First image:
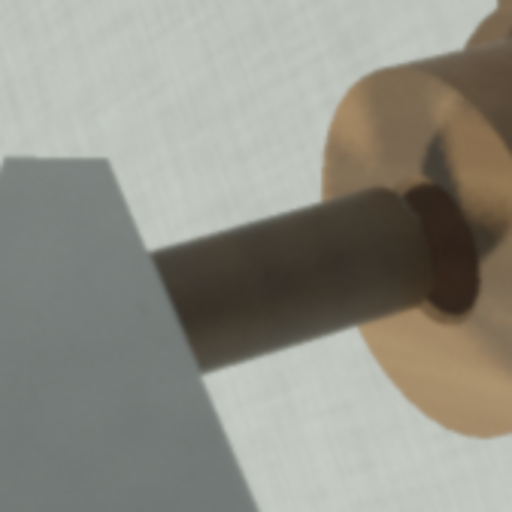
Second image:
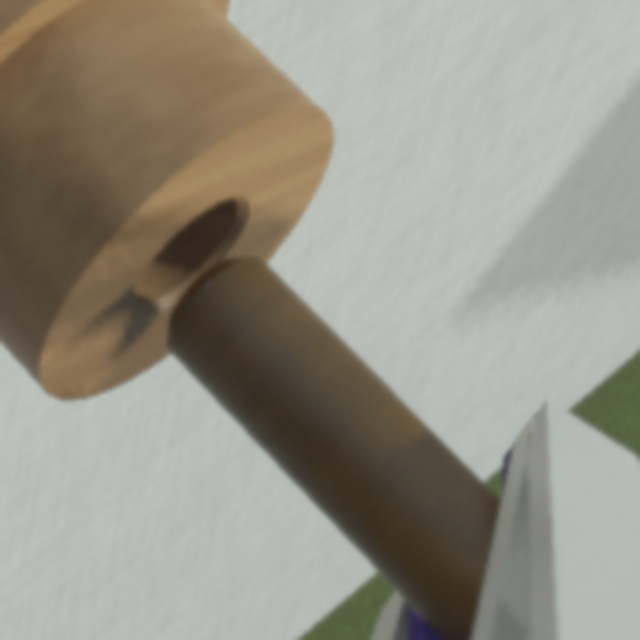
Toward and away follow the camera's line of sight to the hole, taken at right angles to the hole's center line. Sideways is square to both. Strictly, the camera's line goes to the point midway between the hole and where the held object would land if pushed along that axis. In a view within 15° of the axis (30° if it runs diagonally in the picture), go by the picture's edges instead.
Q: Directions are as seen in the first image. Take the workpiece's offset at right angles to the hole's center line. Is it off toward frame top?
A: Yes
